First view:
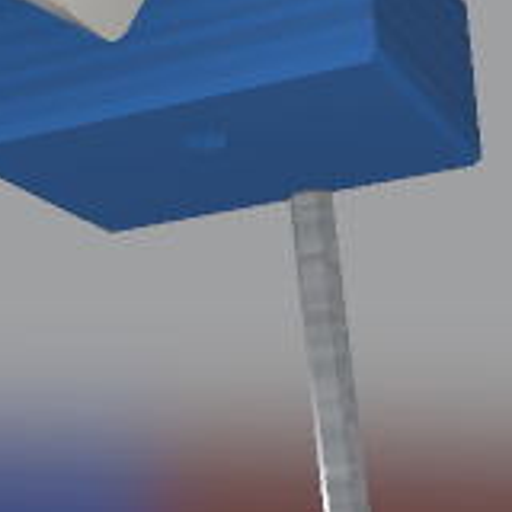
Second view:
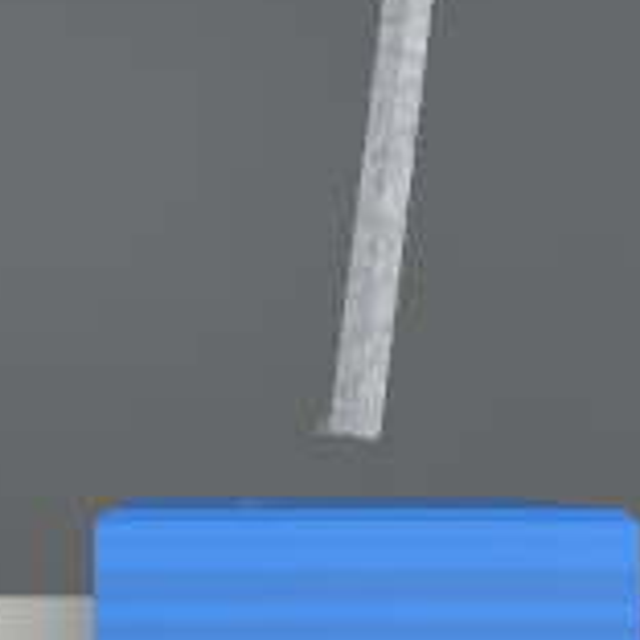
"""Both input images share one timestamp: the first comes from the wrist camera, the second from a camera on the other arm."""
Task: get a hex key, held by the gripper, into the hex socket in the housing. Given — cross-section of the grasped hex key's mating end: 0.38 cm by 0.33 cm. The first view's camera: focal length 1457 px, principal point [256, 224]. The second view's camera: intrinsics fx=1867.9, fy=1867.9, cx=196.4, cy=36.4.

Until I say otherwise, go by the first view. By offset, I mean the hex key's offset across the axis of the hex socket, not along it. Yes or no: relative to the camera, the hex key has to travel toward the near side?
Yes
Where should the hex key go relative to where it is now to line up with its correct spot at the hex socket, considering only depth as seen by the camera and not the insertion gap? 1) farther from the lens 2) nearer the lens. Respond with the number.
2
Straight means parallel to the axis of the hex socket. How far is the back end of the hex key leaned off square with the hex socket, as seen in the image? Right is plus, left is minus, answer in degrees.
3°
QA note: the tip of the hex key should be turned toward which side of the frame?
Right
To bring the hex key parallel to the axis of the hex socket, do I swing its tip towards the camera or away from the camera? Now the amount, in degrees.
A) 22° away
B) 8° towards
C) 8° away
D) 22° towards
C
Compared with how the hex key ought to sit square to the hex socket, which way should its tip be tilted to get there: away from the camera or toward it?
Away from the camera
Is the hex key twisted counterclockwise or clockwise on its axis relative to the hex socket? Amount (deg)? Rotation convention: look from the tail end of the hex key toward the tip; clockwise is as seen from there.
3° clockwise
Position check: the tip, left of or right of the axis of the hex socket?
Right
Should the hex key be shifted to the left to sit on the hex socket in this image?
Yes
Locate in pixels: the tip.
[310, 193]
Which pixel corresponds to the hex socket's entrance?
[206, 141]
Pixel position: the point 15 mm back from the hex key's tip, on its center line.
[330, 370]
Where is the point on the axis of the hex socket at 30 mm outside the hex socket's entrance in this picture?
[222, 507]
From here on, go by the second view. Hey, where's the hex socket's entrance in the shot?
[261, 501]
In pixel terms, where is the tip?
[353, 438]
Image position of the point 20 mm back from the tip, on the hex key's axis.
[389, 144]
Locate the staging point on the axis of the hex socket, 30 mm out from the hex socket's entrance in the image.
[258, 34]
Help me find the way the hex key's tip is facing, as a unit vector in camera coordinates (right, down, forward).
[-0.14, 0.97, -0.22]
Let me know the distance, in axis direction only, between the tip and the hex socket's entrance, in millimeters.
3.9
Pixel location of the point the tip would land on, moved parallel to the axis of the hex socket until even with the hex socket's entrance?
[354, 499]
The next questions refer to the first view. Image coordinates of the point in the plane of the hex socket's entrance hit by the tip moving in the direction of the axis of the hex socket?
[307, 149]
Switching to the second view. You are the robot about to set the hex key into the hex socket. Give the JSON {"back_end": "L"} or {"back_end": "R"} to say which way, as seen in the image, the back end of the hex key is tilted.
{"back_end": "R"}
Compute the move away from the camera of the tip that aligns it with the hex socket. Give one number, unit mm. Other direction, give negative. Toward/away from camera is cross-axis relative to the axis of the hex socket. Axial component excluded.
-6.8
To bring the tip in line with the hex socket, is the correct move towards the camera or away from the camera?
Towards
